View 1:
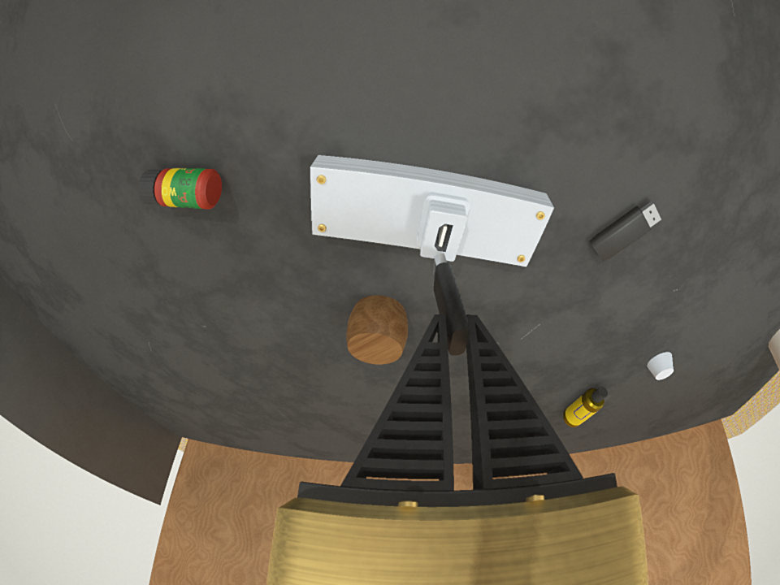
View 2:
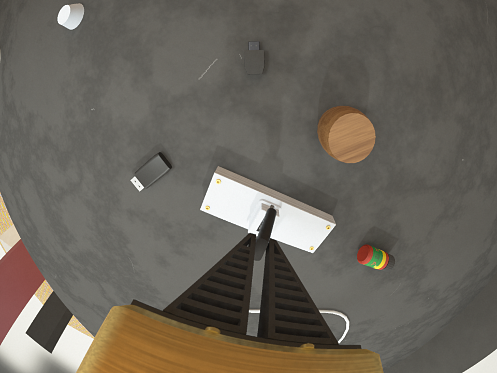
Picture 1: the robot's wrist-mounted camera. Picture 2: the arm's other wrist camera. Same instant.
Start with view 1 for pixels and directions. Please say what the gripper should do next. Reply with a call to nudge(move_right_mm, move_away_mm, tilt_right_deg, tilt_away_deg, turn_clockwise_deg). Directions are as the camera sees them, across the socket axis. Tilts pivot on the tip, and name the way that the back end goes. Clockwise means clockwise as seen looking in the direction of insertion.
nudge(2.7, -14.1, -10, -2, 8)

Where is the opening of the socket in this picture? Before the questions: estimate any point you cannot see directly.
(442, 237)

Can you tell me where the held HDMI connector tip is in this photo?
(438, 264)

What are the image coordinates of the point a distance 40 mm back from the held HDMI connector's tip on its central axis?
(456, 332)

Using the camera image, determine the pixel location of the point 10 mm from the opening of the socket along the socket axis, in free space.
(443, 251)

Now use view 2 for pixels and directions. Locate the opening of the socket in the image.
(263, 225)

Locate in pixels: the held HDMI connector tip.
(270, 212)

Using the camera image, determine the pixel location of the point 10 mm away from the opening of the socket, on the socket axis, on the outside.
(263, 233)

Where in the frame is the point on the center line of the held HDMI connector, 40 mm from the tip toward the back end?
(260, 245)

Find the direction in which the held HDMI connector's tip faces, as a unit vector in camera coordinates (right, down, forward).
[0.24, -0.39, 0.89]

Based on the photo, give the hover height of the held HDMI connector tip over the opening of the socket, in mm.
1.6 mm

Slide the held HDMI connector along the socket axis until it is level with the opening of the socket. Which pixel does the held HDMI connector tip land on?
(270, 211)

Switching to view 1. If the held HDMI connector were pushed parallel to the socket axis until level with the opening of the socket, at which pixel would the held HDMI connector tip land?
(438, 261)

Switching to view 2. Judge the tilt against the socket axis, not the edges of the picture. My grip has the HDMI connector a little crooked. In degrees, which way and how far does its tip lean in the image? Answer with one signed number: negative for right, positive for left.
-9.2°

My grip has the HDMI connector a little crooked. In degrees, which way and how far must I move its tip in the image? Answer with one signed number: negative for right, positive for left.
9.2°

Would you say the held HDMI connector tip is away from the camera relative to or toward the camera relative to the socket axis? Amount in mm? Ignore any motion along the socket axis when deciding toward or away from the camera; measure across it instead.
toward, 13.2 mm

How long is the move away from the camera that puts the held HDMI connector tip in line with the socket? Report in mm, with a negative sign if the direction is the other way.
+13.2
